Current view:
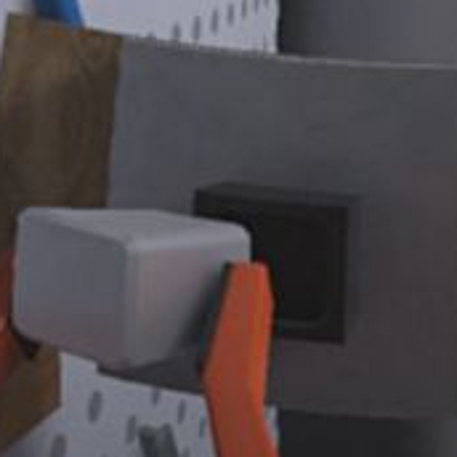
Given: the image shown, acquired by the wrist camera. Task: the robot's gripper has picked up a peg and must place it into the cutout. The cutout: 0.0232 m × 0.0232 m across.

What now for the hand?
Swing the peg's back end 15.5° right, pivoting on its leading end. Move the peg 9 mm right and 2 mm toward the bottom of the picture. Then push it straight in.
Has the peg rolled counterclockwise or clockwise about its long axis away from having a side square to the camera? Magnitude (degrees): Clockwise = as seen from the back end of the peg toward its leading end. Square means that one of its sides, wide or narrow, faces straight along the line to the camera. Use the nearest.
clockwise, 19.9°
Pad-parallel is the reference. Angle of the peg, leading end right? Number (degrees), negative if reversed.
15.5
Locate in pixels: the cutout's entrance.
(266, 269)
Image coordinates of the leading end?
(194, 273)
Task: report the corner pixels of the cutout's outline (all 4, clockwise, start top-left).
(212, 211), (326, 224), (323, 325), (207, 311)
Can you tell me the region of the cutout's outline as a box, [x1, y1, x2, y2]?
[207, 211, 326, 325]
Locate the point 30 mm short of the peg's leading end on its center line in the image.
(92, 286)
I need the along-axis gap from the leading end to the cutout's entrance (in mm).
22 mm
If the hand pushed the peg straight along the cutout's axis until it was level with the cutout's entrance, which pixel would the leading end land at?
(223, 256)
